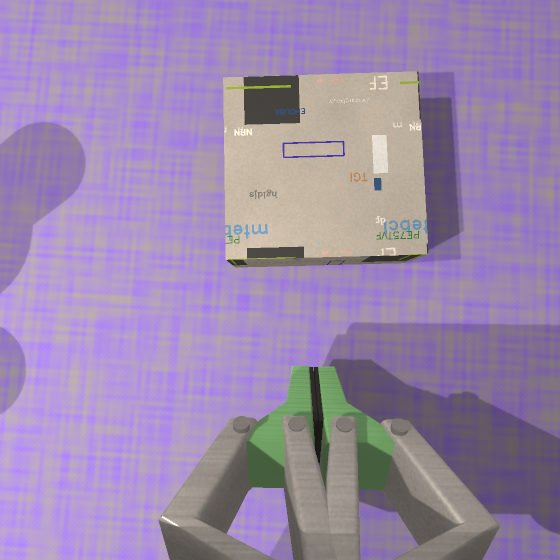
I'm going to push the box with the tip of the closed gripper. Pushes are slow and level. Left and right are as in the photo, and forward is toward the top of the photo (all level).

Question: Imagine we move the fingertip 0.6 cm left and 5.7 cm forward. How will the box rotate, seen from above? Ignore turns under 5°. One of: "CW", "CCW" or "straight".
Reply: CW
